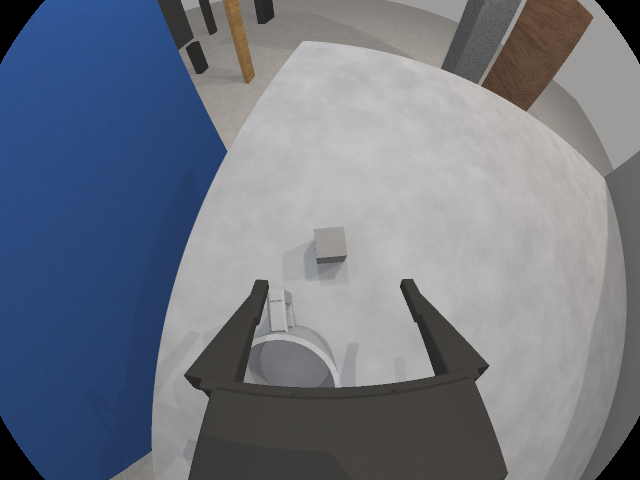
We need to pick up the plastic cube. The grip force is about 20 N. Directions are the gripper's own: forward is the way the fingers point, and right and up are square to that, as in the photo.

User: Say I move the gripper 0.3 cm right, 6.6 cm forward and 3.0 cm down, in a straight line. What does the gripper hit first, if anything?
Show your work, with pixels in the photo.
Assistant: Path of the gripper's tip: [335, 284] to [333, 265]
Height above the table: 6.8 cm to 0.0 cm
After 0.9 cm, a finger hits the mug at [268, 293].
Answer: The mug

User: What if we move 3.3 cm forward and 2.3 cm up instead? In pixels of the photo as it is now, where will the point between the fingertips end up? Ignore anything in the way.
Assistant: [334, 227]

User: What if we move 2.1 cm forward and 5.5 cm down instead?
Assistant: [331, 319]

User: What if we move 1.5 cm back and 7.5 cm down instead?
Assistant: [332, 367]

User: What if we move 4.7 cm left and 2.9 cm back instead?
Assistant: [250, 316]
